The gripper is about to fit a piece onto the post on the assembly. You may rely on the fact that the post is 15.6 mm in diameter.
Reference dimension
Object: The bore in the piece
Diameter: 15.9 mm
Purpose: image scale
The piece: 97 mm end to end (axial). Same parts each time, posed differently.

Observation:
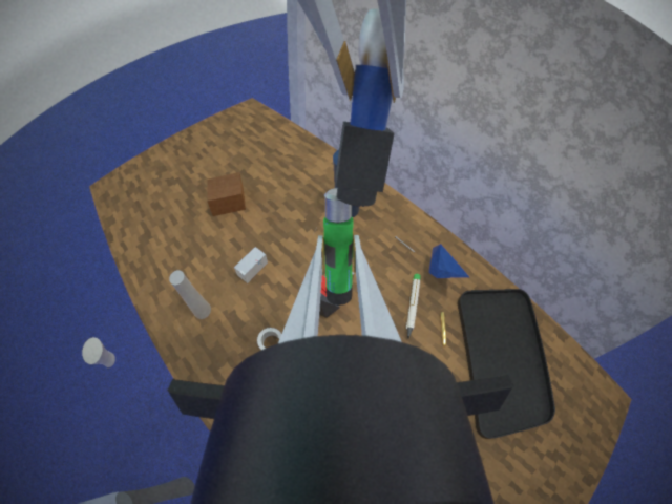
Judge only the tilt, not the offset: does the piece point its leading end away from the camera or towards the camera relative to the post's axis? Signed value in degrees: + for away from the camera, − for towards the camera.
-2
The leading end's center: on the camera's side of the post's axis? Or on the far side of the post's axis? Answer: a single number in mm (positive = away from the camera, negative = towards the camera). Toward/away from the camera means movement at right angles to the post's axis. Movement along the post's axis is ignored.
-13.8
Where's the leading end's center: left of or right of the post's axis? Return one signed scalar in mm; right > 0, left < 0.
9.9
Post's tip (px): [337, 191]
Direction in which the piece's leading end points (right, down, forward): [-0.13, 0.85, 0.52]

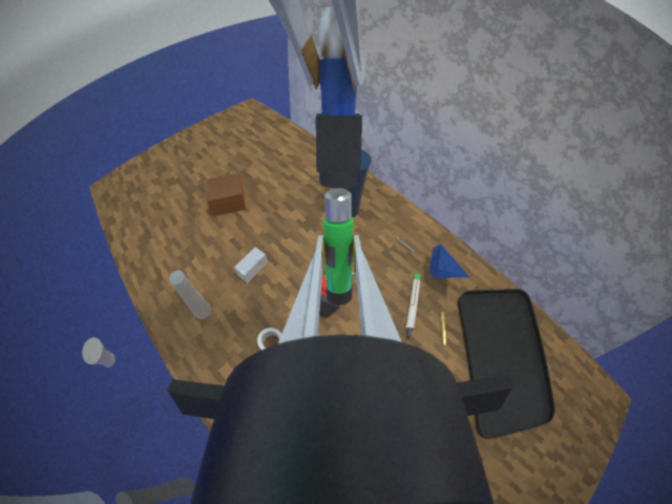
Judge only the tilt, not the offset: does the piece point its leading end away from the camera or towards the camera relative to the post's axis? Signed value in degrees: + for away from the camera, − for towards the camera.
-3
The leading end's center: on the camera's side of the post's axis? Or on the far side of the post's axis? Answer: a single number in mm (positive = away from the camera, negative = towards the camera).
0.1
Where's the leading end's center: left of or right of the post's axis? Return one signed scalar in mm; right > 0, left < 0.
0.1
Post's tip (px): [337, 191]
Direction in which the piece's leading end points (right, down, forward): [-0.01, 0.86, 0.50]

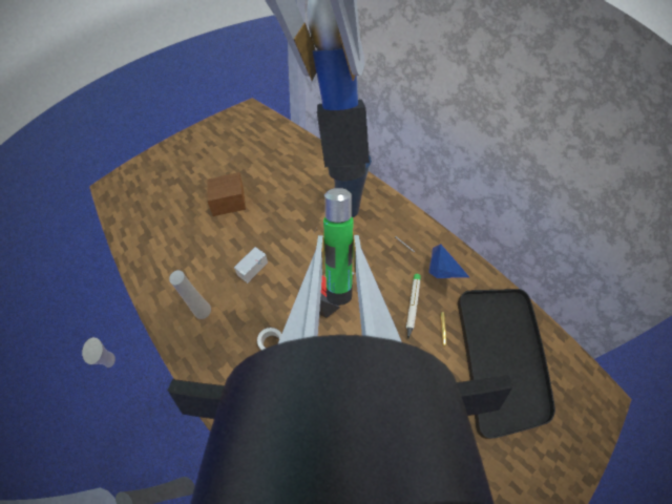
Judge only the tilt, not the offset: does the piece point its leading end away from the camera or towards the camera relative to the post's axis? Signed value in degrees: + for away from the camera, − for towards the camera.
9
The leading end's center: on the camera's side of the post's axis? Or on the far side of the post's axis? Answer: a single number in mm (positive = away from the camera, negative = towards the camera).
0.6
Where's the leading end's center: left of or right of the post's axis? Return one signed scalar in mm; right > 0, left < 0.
5.5
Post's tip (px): [337, 191]
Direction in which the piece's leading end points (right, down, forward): [0.11, 0.73, 0.67]
